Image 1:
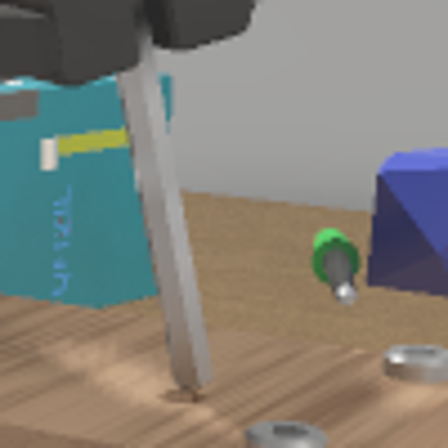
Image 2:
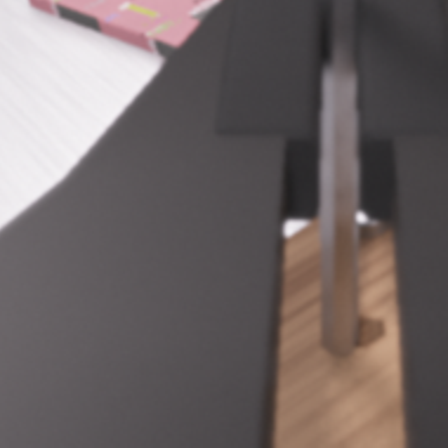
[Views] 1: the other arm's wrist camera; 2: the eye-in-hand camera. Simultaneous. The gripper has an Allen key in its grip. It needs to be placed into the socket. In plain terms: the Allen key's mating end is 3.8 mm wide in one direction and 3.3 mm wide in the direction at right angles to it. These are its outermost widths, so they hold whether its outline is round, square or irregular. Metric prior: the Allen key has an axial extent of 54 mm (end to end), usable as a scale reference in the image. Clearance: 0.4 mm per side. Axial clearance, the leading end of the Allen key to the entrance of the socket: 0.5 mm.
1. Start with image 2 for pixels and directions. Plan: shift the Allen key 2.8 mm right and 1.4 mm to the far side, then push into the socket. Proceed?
Not yet. Swing the Allen key's top 14 deg left and 3 deg to the far side, pivoting on its tip. Turn it 19 deg counterclockwise, as seen from its top. Then make that move, and guide it straight in.
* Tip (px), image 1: [194, 382]
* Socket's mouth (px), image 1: [181, 396]
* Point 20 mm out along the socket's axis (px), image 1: [190, 176]
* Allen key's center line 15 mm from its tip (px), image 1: [165, 228]
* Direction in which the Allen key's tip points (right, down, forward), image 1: [0.21, 0.92, 0.34]
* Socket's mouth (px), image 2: [364, 331]
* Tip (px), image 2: [339, 345]
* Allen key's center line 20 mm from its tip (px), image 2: [339, 174]
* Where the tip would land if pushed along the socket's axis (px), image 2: [340, 349]
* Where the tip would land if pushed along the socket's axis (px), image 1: [194, 387]
